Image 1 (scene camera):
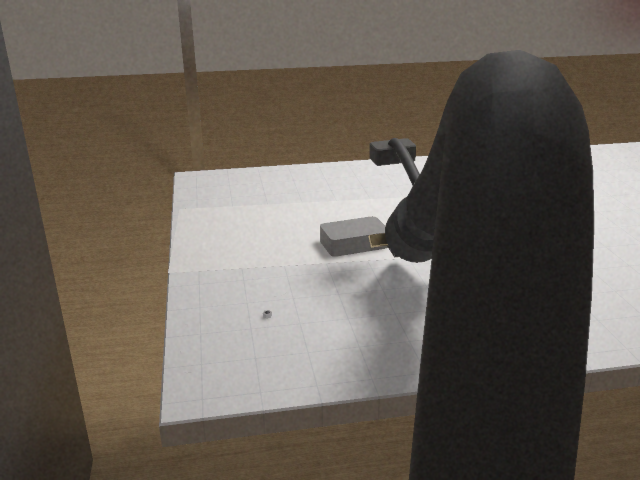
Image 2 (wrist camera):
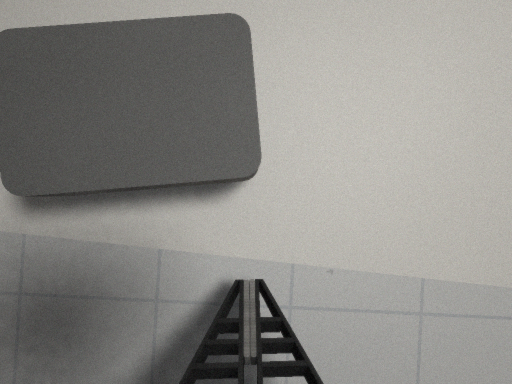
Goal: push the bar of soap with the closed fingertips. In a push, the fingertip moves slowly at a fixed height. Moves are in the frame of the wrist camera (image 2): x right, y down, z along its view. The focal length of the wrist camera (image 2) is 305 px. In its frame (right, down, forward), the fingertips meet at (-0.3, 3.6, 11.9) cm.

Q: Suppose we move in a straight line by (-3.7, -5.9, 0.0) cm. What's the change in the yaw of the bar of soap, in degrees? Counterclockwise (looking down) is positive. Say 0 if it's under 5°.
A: 0
